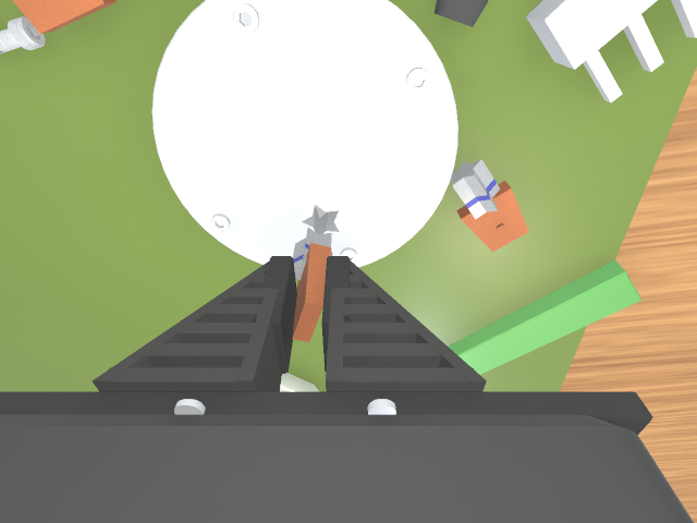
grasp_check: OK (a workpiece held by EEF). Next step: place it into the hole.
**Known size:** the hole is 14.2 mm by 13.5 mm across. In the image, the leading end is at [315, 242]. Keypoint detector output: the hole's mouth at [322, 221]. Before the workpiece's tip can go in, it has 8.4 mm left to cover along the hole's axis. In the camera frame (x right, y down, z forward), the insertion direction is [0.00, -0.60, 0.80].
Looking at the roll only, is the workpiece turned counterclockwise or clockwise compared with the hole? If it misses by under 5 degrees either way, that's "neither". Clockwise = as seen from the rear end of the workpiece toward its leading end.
neither

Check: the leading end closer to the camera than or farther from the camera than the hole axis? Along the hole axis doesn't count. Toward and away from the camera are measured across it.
Farther

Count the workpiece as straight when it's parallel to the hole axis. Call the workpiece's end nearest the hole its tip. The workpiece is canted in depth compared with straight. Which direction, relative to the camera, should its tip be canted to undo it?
Away from the camera

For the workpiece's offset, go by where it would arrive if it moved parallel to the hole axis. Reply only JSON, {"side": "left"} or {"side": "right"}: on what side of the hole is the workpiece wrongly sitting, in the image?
{"side": "left"}

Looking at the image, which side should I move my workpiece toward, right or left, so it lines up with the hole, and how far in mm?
Right, 1.4 mm
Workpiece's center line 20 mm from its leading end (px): [311, 281]
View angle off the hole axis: 31 degrees
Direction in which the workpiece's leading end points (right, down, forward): [-0.01, -0.63, 0.78]
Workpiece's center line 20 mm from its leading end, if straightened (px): [311, 279]
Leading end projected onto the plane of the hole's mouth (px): [317, 229]
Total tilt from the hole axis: 2 degrees
